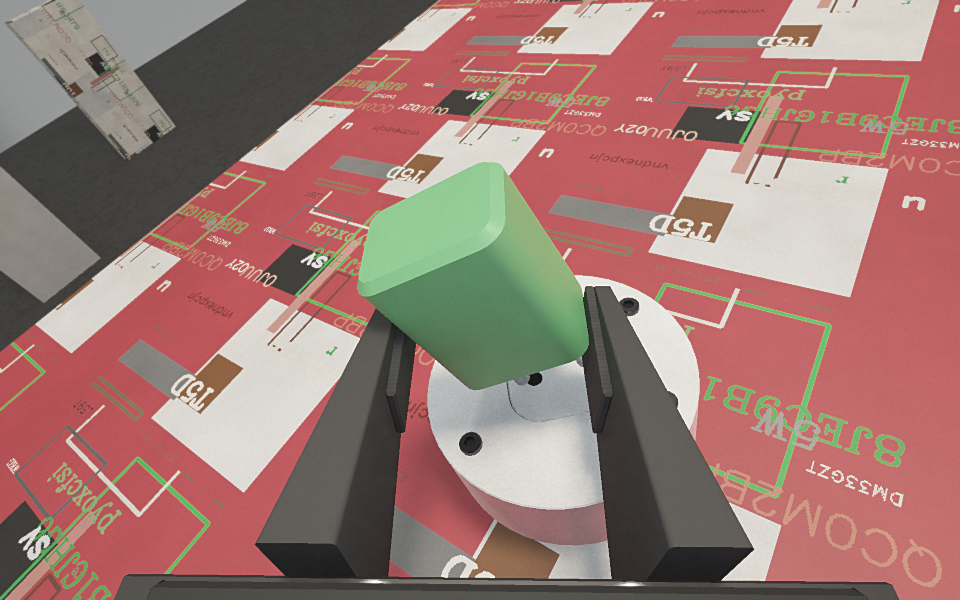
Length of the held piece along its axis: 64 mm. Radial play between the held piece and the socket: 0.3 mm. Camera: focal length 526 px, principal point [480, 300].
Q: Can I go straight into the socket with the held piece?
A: No. Tilt the held piece's rear end 16 deg right, pivoting on its tip. Twist it 6 deg counterclockwise, as seen from its rear end. Move the held piece 3 mm right and 2 mm away from the camera. Then guide it straight in.
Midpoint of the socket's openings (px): [566, 371]
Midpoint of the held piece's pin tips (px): [553, 370]
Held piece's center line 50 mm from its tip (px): [459, 262]
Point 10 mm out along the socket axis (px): [561, 351]
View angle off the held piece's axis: 38 deg
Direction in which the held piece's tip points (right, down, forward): [0.51, 0.56, 0.65]
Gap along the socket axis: 5 mm
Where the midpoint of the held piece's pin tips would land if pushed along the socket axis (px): [556, 380]
